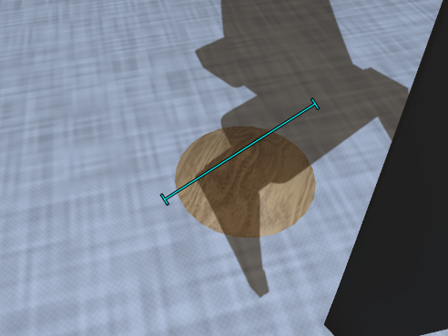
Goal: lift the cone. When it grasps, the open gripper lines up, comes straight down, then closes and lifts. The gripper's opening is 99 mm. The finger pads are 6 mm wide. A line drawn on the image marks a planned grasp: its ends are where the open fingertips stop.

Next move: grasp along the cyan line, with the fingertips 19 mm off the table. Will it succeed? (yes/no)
no
